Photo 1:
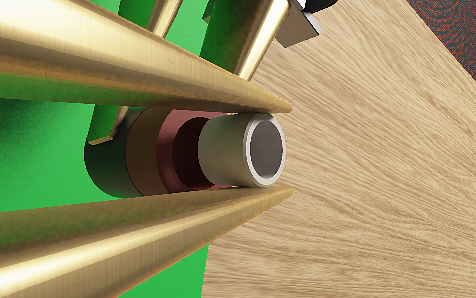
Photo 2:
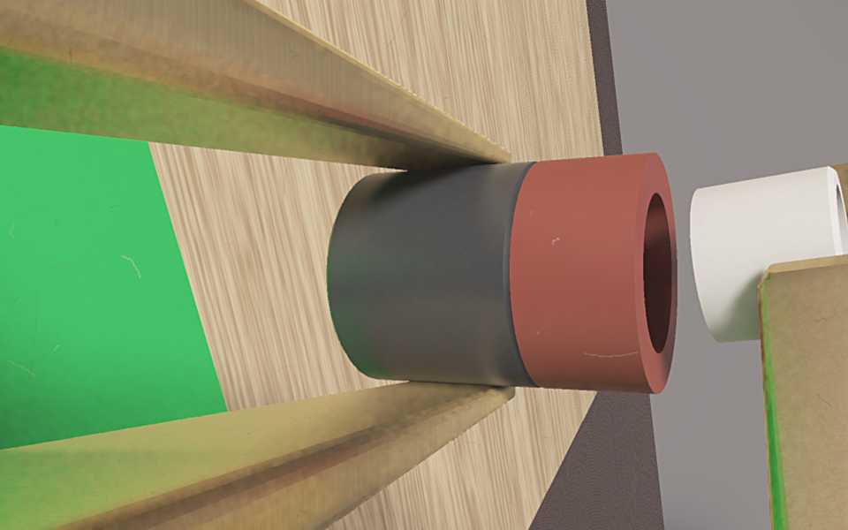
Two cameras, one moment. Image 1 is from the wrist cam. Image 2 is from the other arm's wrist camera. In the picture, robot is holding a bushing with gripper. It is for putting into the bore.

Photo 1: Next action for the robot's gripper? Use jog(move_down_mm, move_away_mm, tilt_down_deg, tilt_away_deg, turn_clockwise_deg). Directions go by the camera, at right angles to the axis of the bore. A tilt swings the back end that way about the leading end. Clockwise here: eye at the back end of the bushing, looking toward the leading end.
jog(0.8, -1.5, 1, -8, 0)
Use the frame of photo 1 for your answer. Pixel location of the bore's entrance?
(201, 153)
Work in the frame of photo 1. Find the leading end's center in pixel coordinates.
(221, 150)
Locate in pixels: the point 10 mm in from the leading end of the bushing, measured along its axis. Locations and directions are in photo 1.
(251, 149)
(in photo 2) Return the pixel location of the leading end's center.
(710, 265)
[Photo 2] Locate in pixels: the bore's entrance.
(658, 273)
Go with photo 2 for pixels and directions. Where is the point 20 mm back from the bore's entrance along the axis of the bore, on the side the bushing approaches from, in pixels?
(838, 270)
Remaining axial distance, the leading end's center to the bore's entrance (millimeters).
6.3 mm
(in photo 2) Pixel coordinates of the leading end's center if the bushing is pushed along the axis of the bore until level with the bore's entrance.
(656, 266)
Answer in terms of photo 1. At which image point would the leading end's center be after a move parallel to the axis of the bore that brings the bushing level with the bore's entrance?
(205, 150)
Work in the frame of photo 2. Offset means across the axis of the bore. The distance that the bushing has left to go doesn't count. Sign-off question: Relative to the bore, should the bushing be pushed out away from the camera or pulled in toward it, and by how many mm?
Out away from the camera, 1.5 mm
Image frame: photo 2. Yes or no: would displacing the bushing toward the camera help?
No
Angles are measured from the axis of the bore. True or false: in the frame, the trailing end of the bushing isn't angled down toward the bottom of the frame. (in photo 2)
True
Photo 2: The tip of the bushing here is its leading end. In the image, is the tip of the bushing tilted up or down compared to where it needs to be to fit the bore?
down
